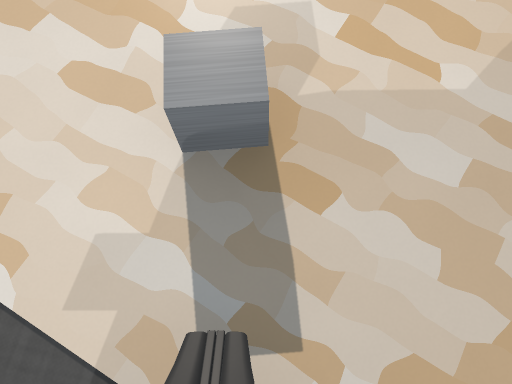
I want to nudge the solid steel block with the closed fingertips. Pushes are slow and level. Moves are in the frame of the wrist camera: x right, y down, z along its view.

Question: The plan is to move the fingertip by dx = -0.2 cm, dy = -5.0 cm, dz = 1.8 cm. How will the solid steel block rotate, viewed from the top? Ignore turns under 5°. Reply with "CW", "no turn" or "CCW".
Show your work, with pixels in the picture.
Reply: The push goes from [217, 341] to [217, 118].
In the picture, it goes mostly up.
The center of mass is at [219, 93].
The push's line passes through the center of mass.
Pushing up, through the center of mass, slides it with almost no turn.
Answer: no turn

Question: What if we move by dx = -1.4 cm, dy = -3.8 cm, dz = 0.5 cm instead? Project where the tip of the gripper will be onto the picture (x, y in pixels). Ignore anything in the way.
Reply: [155, 164]
